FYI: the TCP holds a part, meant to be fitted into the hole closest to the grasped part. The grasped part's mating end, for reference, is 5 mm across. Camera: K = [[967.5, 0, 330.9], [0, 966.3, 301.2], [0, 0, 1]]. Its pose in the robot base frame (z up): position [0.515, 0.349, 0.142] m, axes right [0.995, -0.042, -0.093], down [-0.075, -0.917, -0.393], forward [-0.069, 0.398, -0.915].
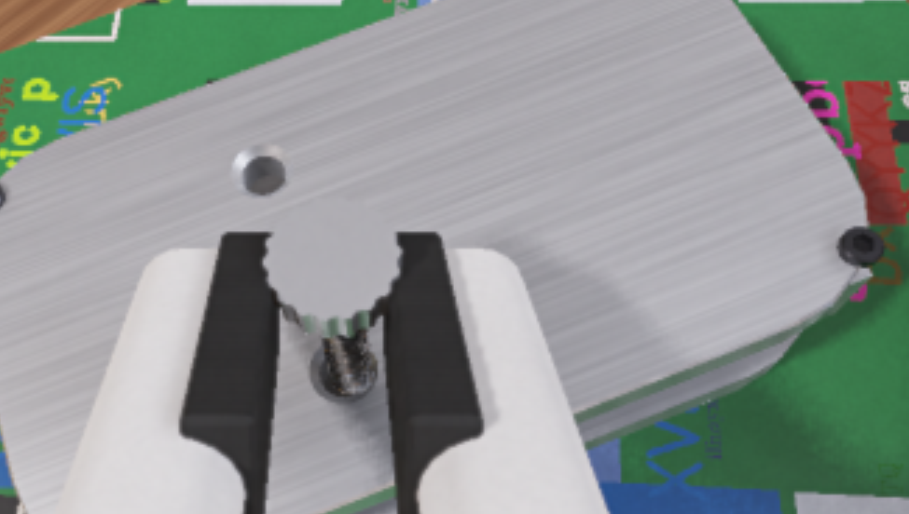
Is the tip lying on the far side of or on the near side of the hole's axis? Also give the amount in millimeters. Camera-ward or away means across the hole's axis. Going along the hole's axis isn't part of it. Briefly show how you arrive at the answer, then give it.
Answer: Tip at (351, 375), hole at (343, 370)
Gap along the axis ≈ 0.2 mm
Pushed straight in, it lands at (351, 376)
Its miss has a component of 7.4 px to the near side
Scale that way ≈ 8.17 px/mm
Offset = 7.4 / 8.17 = 0.9 mm
Answer: Near side, 0.9 mm
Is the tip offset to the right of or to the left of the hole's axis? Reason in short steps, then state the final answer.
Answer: Tip at (351, 375), hole at (343, 370)
Gap along the axis ≈ 0.2 mm
Pushed straight in, it lands at (351, 376)
Its miss has a component of 6.9 px right
Scale that way ≈ 8.65 px/mm
Offset = 6.9 / 8.65 = 0.8 mm
Answer: Right
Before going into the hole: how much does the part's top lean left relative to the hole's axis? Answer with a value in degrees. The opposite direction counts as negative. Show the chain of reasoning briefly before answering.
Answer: Tip at (351, 375)
30 mm back along its center line: (332, 259)
If it were straight, that would be at (326, 264)
The difference has a component of 6.9 px right
At about 11.5 px/mm, that's 6.9 / 11.5 = 0.6 mm
Its top leans asin(0.6 / 30) = 1° that way, so its tip points left
Answer: -1
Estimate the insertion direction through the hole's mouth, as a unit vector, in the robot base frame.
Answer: [0.00, 0.00, -1.00]
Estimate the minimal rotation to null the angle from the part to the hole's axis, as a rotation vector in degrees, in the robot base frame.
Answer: [1, -1, 0]
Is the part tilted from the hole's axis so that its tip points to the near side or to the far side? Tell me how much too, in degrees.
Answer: Near side, 1°
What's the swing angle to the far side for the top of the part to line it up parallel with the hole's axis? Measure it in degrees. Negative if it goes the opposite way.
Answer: -1
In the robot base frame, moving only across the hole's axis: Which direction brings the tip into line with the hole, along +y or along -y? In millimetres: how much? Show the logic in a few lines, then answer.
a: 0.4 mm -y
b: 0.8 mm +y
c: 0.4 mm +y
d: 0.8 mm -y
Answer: Move right ≈ -0.8 mm, along [0.99, 0.17, 0.00]
Move to the far side ≈ 0.9 mm, along [-0.17, 0.99, 0.00]
y: -0.8 × 0.17 + 0.9 × 0.99 = 0.8 mm
Answer: b
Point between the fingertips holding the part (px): (331, 289)
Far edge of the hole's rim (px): (338, 347)
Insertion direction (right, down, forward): [0.09, 0.39, 0.92]
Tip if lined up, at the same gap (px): (343, 369)
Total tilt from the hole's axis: 1°
